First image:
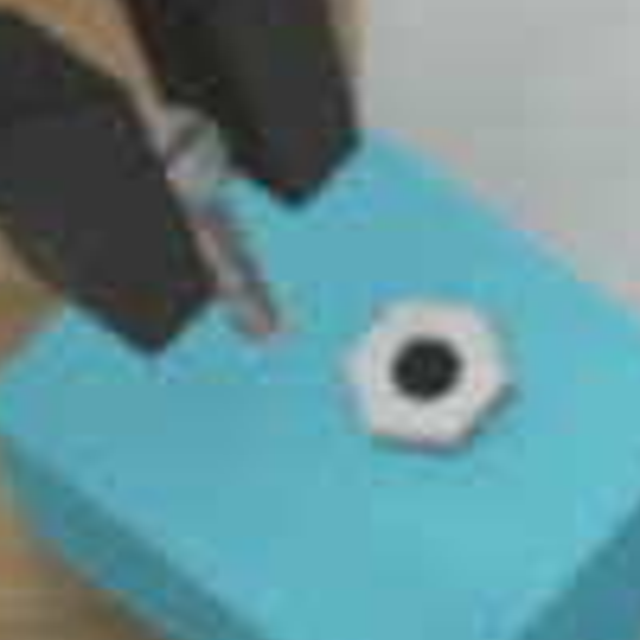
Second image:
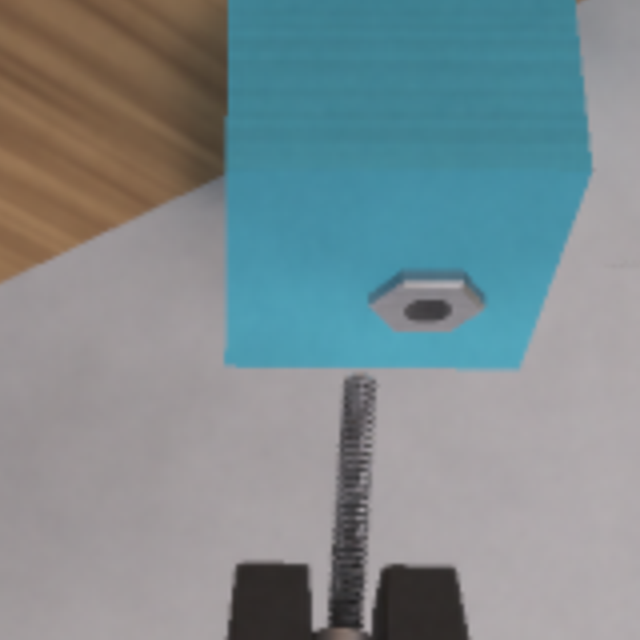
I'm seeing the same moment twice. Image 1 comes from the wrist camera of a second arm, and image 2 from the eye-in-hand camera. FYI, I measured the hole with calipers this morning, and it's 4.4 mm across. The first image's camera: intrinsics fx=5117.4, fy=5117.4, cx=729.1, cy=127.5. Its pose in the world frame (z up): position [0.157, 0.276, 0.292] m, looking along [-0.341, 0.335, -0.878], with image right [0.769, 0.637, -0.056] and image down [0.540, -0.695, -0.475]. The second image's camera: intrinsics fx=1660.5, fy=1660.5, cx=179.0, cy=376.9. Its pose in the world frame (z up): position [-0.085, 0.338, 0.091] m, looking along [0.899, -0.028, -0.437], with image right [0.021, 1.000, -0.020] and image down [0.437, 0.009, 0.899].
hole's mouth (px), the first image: [426, 368]
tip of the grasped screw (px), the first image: [261, 326]
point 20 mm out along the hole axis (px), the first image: [387, 213]
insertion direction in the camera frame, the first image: [0.06, 0.47, 0.88]
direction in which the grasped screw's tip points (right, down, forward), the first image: [0.10, 0.41, 0.91]
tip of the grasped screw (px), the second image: [360, 380]
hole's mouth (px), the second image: [427, 310]
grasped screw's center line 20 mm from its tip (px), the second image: [345, 606]
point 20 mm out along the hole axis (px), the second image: [438, 518]
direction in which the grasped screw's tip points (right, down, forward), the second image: [0.10, -0.90, 0.43]
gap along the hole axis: 9.7 mm
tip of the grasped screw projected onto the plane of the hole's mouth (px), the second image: [357, 280]
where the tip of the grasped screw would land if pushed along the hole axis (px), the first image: [283, 398]

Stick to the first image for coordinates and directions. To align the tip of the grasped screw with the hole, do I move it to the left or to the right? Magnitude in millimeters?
right, 8.6 mm

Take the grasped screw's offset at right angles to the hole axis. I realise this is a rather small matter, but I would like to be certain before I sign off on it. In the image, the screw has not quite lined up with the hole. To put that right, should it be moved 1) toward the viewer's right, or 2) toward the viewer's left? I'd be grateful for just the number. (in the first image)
1

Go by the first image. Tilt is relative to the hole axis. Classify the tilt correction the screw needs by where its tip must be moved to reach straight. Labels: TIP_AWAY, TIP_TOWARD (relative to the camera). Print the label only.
TIP_TOWARD

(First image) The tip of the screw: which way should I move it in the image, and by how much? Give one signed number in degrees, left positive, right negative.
4°

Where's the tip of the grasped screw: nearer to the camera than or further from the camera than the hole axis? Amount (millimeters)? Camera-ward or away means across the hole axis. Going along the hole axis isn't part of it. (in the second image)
nearer, 6.1 mm

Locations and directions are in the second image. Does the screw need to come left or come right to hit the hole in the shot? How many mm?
Right, 6.1 mm

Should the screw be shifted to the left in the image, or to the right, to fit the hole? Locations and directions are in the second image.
It should be shifted to the right.
